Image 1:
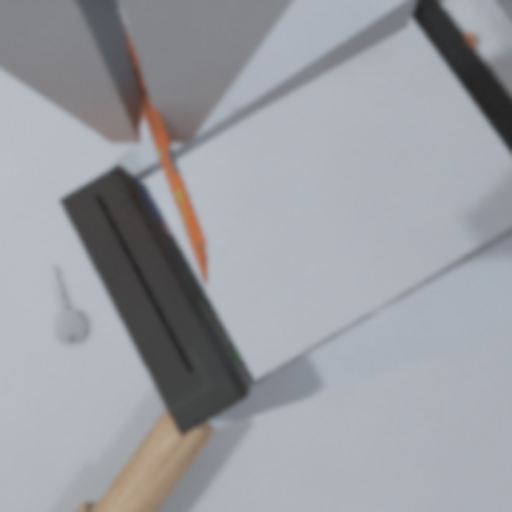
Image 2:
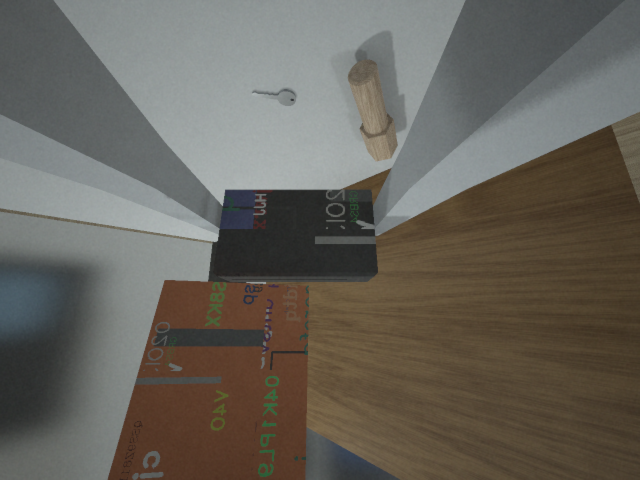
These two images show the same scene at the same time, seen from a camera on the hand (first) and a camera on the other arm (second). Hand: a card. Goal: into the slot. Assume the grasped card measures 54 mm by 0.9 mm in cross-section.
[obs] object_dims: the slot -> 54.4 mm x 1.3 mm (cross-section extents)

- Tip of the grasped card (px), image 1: [171, 189]
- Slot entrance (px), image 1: [142, 280]
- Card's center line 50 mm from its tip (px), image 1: [158, 139]
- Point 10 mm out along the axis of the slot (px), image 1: [135, 279]
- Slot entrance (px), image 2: [289, 279]
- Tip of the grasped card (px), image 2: [240, 282]
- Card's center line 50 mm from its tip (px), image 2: [215, 448]
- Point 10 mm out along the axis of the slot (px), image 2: [288, 301]
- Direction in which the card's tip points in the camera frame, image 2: [0.00, -0.90, 0.43]
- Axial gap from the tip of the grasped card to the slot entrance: 4.5 mm
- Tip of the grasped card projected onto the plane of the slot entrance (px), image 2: [241, 271]
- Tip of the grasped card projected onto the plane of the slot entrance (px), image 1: [174, 191]
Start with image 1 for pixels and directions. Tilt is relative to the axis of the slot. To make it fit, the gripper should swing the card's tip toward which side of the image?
Right
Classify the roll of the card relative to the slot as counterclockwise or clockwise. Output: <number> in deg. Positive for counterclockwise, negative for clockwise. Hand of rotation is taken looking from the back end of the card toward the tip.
-9
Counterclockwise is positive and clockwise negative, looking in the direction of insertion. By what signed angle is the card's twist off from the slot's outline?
-9°
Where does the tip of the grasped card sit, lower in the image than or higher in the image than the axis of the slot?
Higher
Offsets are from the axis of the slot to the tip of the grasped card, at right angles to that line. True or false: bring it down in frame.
True
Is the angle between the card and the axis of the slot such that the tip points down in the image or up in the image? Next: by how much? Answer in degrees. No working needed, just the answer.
Down, 3°
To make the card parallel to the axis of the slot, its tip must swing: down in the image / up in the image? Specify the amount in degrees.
Up, 3°
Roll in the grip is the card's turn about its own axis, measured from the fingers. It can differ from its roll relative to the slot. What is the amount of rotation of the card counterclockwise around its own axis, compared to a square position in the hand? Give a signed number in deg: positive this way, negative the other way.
20
